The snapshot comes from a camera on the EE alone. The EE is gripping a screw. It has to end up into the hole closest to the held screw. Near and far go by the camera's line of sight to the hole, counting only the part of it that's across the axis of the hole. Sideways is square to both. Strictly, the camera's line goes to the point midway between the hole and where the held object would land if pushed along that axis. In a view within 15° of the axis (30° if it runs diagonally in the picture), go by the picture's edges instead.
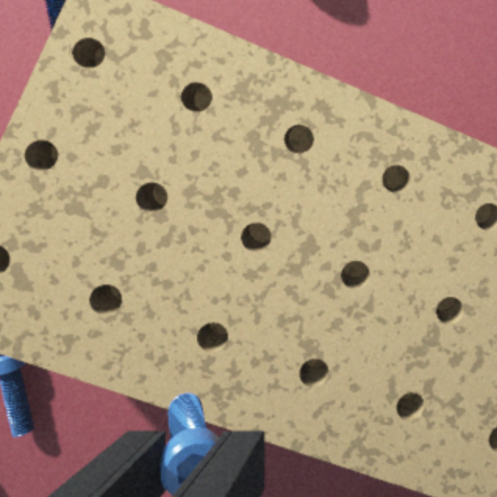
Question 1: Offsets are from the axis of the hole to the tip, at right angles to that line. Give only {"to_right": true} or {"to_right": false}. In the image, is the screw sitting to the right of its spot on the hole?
{"to_right": true}

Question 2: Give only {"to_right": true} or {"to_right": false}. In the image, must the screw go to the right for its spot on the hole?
{"to_right": false}

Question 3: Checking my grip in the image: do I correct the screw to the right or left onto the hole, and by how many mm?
Left, 2.9 mm

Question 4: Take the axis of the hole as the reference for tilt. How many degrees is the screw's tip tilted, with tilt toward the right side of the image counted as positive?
-14°
